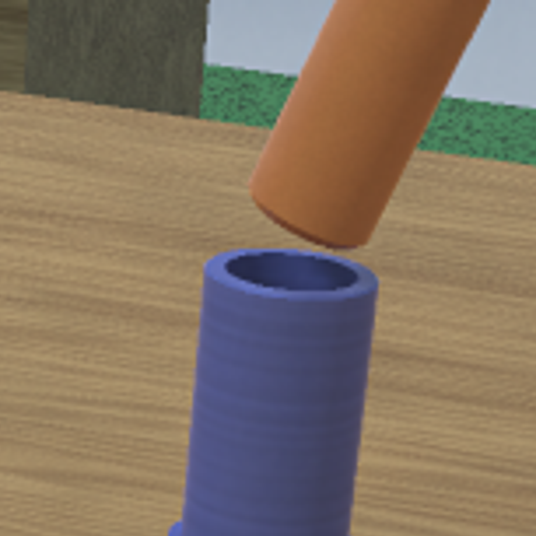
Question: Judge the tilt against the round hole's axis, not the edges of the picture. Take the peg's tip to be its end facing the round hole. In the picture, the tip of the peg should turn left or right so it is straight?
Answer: right
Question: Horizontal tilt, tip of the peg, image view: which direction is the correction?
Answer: Right
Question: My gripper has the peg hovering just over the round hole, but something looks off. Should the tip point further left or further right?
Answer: Further right.
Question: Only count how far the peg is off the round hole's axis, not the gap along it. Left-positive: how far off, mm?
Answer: -1 mm
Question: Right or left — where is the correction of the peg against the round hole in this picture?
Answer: Left
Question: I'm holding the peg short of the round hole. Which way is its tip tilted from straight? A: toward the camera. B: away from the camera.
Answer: B
